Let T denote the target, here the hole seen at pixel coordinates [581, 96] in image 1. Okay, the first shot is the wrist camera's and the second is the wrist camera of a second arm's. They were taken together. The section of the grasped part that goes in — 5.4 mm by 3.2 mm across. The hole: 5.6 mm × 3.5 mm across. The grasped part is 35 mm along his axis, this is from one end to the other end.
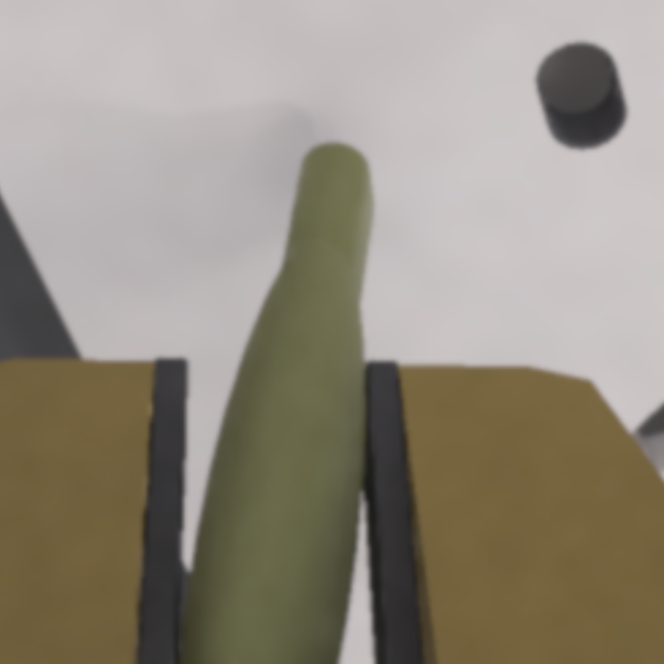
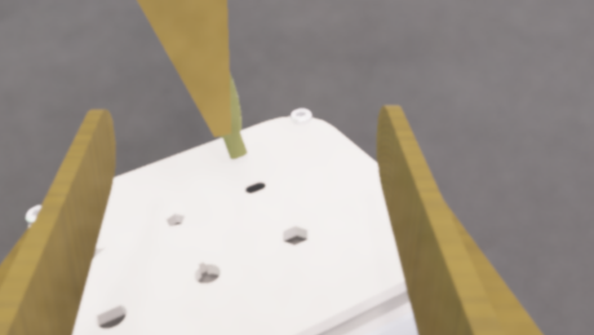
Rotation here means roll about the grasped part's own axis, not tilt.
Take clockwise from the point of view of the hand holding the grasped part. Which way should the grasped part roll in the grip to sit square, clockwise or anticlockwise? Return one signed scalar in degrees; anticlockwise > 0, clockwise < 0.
-9.6
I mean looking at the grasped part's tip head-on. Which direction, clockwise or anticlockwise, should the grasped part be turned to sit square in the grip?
anticlockwise
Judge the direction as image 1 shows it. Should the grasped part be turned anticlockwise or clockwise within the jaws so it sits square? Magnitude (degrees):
clockwise, 9.6 degrees
